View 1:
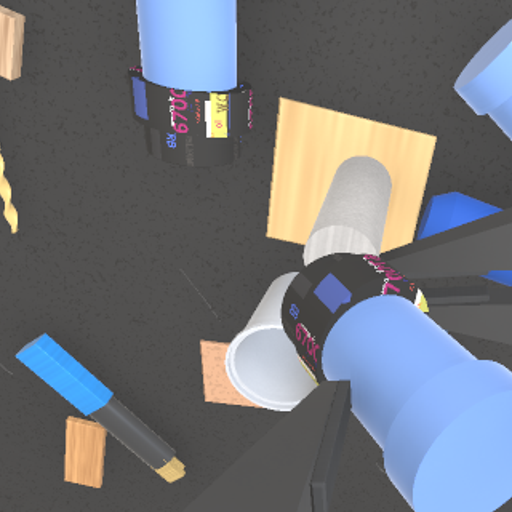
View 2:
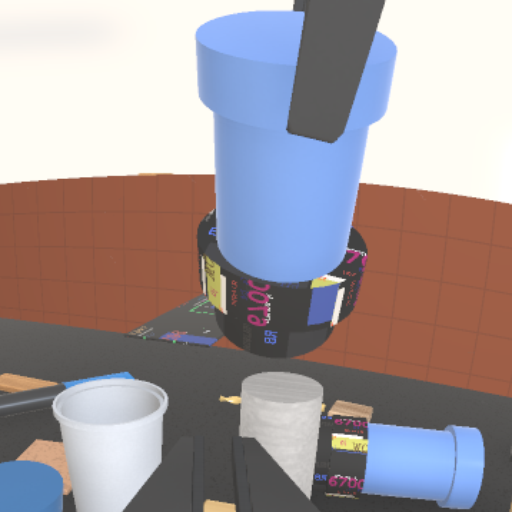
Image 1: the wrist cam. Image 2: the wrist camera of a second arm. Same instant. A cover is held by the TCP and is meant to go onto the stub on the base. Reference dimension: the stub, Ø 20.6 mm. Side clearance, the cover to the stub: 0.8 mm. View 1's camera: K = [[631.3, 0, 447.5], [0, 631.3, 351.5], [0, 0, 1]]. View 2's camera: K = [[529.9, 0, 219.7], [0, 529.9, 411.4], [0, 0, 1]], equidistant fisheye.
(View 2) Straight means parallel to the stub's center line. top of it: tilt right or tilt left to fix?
left

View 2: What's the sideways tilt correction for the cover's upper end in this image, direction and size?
Left, 1.7°

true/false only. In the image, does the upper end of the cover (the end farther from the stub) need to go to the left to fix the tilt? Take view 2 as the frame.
true

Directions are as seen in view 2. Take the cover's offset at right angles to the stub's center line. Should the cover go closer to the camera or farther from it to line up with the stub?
Farther

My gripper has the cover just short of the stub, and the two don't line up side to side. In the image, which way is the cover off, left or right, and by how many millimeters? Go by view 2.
Left, 2.9 mm

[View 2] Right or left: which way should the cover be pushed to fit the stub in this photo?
It should be pushed to the right.

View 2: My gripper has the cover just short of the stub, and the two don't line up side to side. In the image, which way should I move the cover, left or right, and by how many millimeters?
Right, 2.9 mm

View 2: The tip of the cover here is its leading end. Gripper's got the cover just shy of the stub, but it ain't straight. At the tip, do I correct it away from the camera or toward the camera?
Toward

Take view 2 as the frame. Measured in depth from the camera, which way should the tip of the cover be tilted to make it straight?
Toward the camera

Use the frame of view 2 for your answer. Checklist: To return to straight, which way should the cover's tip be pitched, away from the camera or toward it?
The tip should be pitched 32.7° toward the camera.
